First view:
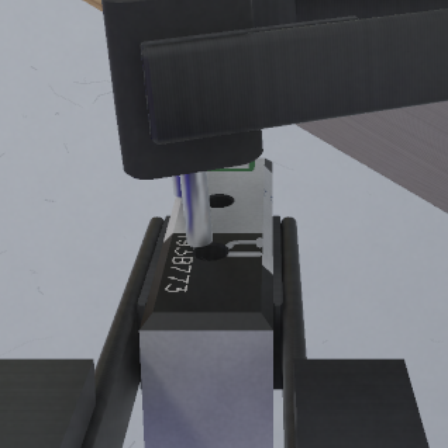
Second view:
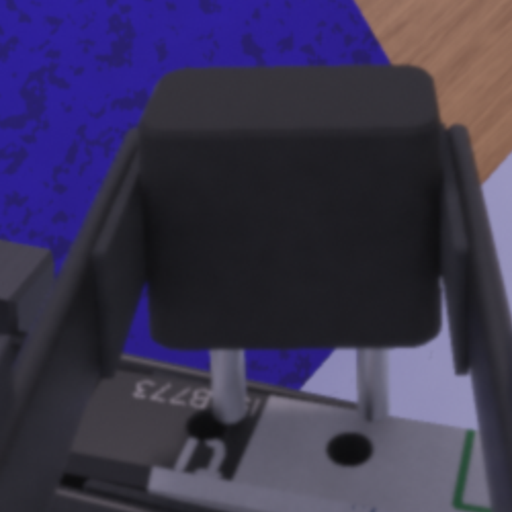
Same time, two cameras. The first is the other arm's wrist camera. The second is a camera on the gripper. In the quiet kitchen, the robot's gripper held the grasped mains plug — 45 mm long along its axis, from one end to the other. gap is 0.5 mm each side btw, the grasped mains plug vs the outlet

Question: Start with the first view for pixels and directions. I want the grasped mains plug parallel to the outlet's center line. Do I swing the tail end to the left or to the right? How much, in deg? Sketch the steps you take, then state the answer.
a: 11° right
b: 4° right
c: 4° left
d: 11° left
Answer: Tip at (192, 217)
30 mm back along its center line: (175, 56)
If it were straight, that would be at (188, 55)
The difference has a component of 12.2 px to the left
At about 5.97 px/mm, that's 12.2 / 5.97 = 2.0 mm
Its tail end leans asin(2.0 / 30) = 4° that way, so its tip points to the right
Answer: b

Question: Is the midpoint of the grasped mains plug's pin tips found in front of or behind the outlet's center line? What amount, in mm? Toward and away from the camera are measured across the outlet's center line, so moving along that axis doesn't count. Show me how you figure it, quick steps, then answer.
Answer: The first view: tip at (192, 217), outlet at (214, 224)
The second view: tip at (301, 414), outlet at (278, 436)
Let g be the gap along the axis, d the offset away from the first view's camera, and s the offset to the right in the first view
s ≈ -3.9 mm
In the first view it looks 1.3 mm out along the axis: 0.89 g + 0.45 d + 0.01 s = 1.3
In the second view it looks 3.2 mm across the axis (right is positive): 0.97 d - 0.23 s = 3.2
Solving: g = 0.3 mm, d = 2.4 mm
Answer: 2.4 mm behind

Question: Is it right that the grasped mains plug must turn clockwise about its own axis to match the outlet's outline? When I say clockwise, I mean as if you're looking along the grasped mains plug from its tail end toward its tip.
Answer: yes

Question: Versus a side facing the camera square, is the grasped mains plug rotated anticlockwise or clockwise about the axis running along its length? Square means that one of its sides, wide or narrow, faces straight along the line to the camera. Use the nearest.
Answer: anticlockwise

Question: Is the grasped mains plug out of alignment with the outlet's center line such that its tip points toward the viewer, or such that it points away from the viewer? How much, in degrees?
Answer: 1° away

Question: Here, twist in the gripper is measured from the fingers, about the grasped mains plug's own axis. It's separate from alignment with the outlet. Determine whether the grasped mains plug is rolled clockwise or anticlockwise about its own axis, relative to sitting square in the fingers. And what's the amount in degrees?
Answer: 0°

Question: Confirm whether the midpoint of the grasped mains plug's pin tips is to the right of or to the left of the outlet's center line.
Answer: left

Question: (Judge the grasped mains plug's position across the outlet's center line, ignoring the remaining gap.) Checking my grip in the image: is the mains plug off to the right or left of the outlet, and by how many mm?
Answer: Left, 3.9 mm

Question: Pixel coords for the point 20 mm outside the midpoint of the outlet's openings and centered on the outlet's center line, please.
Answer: (212, 116)

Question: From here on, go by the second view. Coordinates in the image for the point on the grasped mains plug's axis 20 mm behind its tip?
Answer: (297, 275)

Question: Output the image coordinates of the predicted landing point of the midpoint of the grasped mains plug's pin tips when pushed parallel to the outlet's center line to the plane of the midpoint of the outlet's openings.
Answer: (302, 416)

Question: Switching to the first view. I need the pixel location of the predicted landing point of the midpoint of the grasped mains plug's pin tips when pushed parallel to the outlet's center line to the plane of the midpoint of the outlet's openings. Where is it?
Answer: (192, 219)
